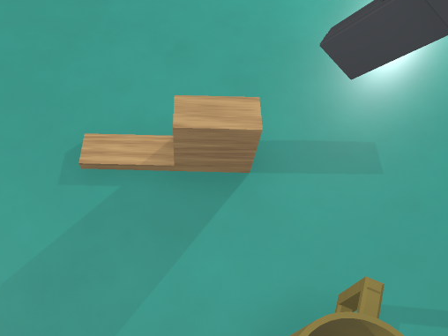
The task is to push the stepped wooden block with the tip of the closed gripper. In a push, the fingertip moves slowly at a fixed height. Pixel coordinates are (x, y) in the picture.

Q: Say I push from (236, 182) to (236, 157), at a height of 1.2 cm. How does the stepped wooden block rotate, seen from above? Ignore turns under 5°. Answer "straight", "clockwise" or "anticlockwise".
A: anticlockwise
